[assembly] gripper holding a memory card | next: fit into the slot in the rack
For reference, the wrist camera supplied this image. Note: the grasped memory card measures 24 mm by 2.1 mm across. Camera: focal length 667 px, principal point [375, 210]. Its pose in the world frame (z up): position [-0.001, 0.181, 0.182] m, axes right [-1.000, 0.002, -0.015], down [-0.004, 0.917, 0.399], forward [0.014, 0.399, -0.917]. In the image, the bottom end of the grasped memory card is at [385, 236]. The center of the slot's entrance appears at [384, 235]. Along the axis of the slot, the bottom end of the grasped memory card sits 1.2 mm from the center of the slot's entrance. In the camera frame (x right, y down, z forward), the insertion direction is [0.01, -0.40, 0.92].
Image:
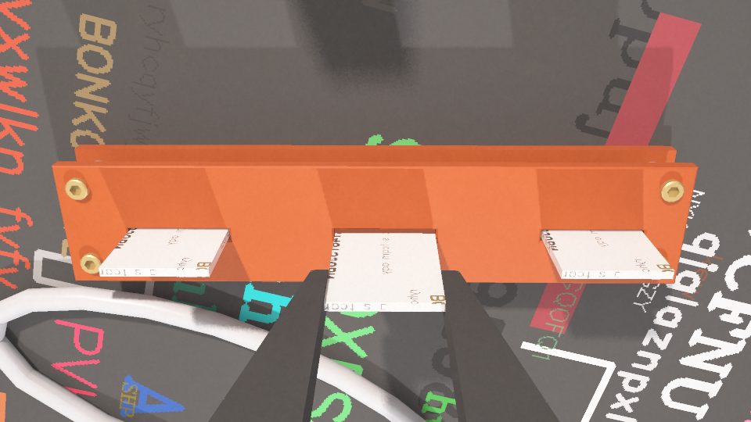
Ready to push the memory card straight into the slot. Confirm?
Yes. It's lined up and straight, so push it straight in.
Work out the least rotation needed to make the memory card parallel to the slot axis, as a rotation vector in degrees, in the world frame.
[0, 0, 0]
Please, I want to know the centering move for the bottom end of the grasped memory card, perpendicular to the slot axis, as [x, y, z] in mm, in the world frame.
[0.0, 0.3, 0.0]
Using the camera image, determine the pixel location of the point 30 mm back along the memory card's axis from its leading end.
[384, 302]
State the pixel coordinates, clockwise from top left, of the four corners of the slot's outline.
[333, 229], [436, 230], [435, 241], [334, 240]
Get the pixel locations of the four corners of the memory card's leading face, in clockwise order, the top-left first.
[335, 232], [435, 233], [434, 241], [335, 240]
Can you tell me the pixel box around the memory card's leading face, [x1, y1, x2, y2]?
[335, 232, 435, 241]
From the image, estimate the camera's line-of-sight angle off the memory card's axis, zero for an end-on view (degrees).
25.8°
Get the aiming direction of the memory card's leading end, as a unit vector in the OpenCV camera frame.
[0.02, -0.40, 0.92]
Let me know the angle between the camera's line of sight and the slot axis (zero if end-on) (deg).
25.6°
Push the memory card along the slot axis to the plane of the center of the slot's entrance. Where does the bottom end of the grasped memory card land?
[385, 234]
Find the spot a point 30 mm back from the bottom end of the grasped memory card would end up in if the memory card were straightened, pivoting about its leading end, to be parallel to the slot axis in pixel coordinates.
[384, 302]
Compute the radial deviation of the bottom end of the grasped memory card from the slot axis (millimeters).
0 mm
